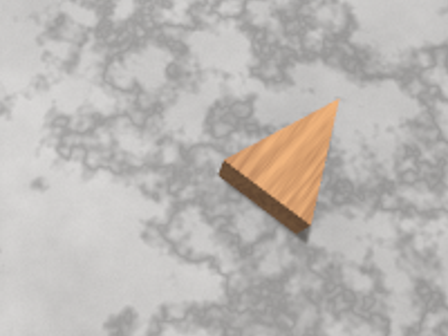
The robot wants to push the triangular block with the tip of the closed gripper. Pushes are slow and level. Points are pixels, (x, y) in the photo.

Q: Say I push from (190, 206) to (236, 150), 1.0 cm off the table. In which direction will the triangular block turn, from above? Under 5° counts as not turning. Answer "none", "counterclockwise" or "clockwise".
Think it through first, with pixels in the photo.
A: In the photo, it goes mostly up.
The center of mass is at (284, 168).
The push's line passes left of the center of mass.
Pushing up, left of the center of mass, turns it clockwise.
Answer: clockwise
